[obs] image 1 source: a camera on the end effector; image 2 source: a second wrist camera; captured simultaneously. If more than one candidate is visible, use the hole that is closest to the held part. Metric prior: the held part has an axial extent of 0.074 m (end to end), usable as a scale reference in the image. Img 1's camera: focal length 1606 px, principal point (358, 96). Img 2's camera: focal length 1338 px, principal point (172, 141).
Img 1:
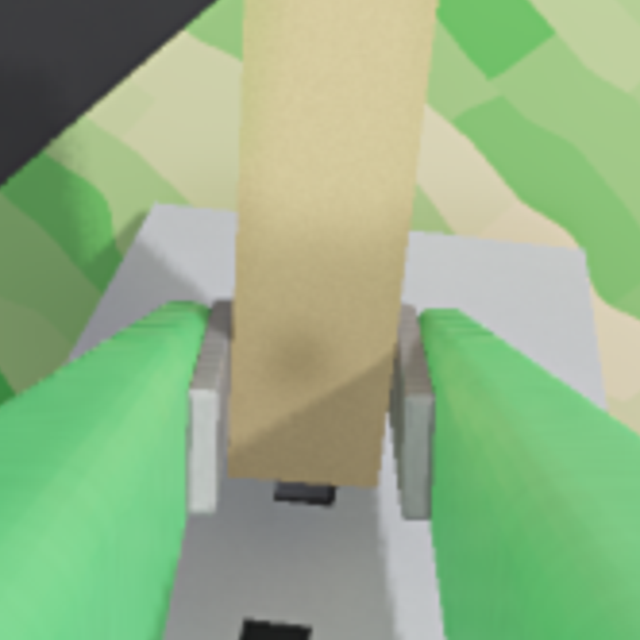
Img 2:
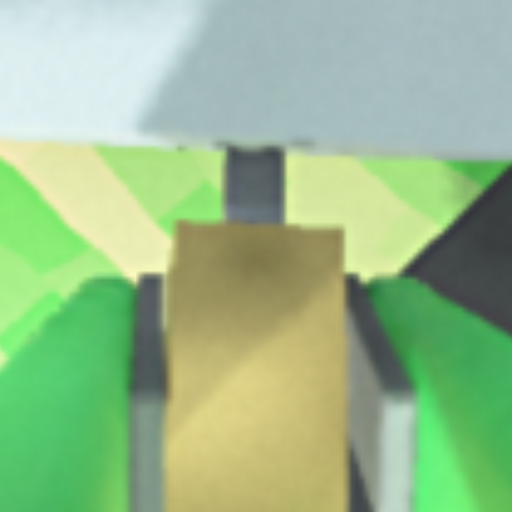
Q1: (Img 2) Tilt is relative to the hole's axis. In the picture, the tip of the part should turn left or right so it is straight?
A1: right
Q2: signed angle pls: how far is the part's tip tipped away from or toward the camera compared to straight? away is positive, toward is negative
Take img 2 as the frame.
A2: +18.8°
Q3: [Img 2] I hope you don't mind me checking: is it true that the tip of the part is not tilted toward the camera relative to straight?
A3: Yes
